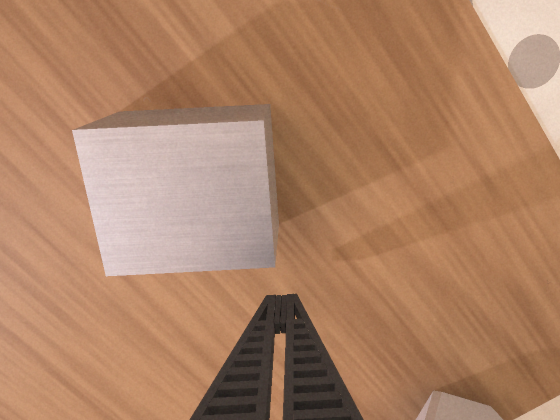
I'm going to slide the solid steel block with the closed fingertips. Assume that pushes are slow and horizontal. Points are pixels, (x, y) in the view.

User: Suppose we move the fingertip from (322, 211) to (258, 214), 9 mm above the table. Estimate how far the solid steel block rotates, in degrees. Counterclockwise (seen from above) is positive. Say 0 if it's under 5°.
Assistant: -14

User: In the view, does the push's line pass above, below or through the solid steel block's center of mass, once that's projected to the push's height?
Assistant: Below it

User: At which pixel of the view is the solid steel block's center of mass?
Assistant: (192, 185)

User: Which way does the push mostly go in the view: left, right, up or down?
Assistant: left
